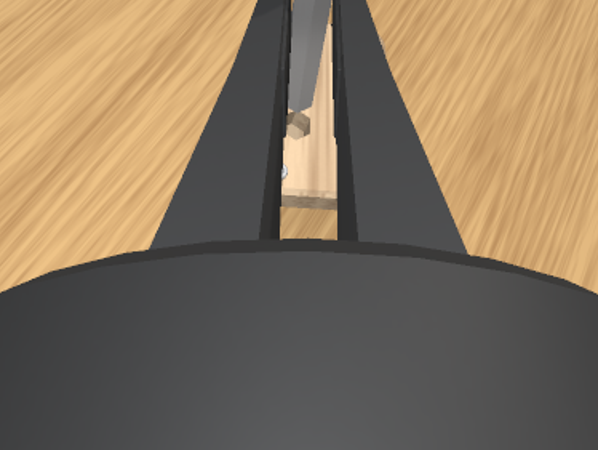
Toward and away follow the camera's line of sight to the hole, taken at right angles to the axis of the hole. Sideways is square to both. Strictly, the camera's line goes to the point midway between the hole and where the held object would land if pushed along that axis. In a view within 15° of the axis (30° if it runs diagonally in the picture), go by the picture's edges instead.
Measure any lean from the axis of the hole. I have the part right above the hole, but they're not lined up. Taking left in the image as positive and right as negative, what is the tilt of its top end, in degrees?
6°
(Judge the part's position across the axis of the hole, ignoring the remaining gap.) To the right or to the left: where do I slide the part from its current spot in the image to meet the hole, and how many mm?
To the right, 2.3 mm
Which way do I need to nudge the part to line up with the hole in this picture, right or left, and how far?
Right, 2.3 mm
